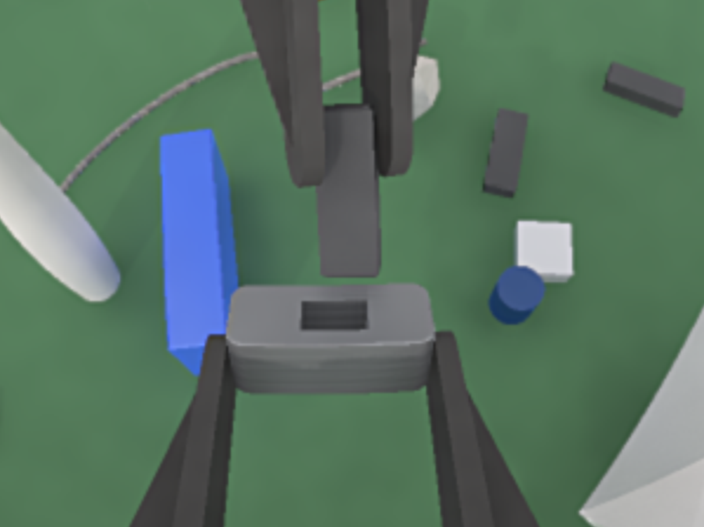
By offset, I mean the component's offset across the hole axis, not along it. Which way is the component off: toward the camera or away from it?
Away from the camera, 11 mm.
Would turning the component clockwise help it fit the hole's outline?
No.
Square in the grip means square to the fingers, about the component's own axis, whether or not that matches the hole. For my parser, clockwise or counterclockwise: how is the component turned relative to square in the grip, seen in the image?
clockwise
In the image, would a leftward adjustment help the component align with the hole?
Yes
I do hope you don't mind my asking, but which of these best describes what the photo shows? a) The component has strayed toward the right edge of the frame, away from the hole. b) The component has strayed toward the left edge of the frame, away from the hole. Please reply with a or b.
a
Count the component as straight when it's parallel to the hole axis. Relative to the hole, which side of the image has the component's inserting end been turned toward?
Right
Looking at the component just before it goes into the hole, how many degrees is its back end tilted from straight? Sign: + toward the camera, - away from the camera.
-20.2°
